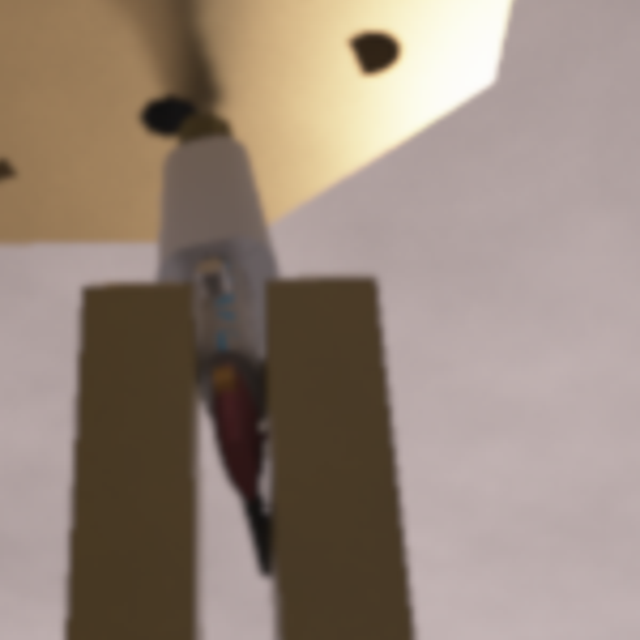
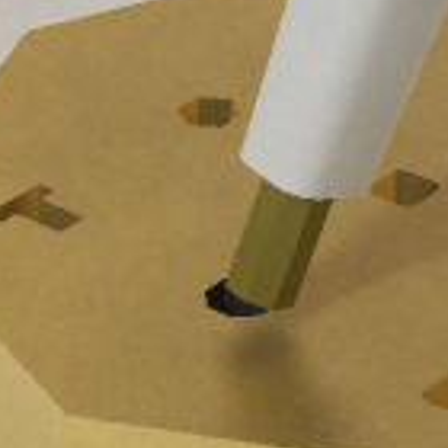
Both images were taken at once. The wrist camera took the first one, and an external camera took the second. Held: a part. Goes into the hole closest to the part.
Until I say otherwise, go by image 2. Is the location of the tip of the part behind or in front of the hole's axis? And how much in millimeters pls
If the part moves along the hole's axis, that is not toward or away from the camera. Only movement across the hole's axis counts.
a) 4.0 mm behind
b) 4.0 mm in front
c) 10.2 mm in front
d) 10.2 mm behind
b
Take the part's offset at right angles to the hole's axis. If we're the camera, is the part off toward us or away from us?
toward us
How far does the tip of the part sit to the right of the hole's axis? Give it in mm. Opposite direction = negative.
+1.6
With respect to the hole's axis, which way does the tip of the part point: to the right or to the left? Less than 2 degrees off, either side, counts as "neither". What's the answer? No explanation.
Left
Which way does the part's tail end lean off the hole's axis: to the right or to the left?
Right
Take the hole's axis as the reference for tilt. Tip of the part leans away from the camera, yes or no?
No
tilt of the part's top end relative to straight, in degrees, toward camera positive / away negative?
-9°
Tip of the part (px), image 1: [205, 137]
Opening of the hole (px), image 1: [169, 117]
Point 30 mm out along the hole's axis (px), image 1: [169, 315]
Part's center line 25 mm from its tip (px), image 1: [216, 238]
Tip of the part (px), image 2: [259, 292]
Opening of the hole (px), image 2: [242, 296]
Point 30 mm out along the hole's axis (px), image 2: [244, 11]
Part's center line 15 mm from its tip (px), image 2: [313, 147]
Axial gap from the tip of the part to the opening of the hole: 2.9 mm
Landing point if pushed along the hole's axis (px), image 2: [259, 320]
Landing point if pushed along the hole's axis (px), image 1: [205, 120]
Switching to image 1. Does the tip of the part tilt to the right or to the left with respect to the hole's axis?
Left
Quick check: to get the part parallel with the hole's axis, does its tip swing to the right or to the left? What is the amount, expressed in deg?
2 degrees right
